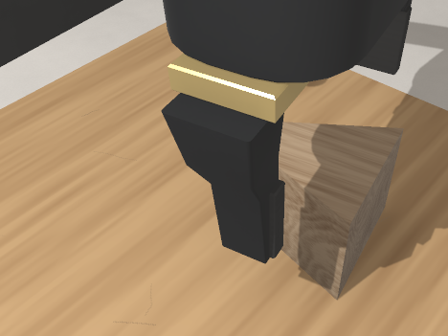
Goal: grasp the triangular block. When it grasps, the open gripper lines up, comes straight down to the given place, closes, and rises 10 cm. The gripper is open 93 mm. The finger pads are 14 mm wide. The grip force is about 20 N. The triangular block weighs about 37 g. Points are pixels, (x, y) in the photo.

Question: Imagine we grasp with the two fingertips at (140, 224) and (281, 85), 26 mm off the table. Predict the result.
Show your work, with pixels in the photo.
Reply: Way in: clear.
The fingers overlap it by 15 mm from their tips.
Width at the pads: 4 mm
Once gripped, the pads press on it about 20° from head-on.
Weight: about 37 g
Center of mass: (317, 195), 38 mm horizontally from the middle of where it's gripped
The pads can hold that.
Answer: It's held firmly, and lifts cleanly.
